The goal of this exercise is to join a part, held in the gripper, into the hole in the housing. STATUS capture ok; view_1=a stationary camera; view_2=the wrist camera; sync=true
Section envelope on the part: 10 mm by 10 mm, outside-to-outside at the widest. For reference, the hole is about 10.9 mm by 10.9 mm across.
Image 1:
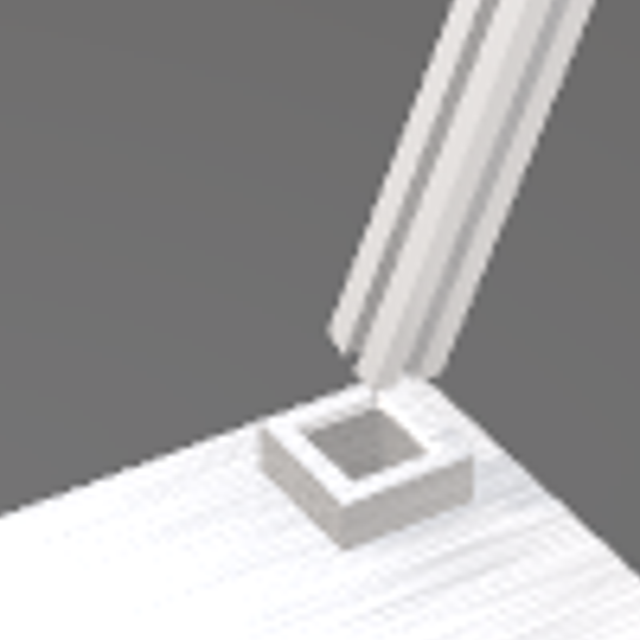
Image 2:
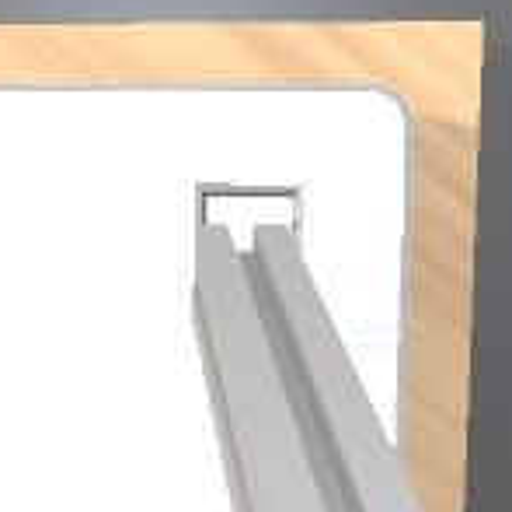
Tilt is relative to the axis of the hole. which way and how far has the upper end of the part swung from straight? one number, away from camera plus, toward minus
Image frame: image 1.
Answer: -9°
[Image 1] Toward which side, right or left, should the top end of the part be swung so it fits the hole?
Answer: left
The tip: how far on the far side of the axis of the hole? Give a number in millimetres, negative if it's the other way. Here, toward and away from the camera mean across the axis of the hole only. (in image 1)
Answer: -3.5
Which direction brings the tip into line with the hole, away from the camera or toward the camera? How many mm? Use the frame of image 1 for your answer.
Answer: 3.5 mm away
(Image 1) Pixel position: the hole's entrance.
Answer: (367, 437)
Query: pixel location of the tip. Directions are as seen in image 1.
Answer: (384, 353)
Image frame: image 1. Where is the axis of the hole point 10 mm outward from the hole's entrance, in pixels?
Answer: (369, 370)
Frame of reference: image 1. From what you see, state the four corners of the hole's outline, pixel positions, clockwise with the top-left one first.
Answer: (304, 428), (379, 399), (429, 447), (353, 476)
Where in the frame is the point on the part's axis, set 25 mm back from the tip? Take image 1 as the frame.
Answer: (443, 204)
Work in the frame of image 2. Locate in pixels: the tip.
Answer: (238, 271)
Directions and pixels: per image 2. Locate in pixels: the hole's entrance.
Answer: (247, 239)
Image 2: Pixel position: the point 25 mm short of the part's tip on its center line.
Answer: (261, 340)
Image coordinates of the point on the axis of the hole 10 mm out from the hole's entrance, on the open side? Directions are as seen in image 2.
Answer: (246, 236)
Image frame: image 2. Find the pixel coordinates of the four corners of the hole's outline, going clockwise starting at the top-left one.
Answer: (201, 190), (296, 190), (293, 287), (199, 286)
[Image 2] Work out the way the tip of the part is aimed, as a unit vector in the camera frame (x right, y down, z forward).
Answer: [-0.01, -0.40, 0.92]
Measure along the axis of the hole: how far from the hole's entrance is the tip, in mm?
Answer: 15.2 mm
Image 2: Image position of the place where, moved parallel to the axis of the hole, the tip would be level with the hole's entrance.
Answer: (241, 272)
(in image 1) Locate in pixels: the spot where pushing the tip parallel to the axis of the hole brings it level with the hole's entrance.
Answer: (379, 456)
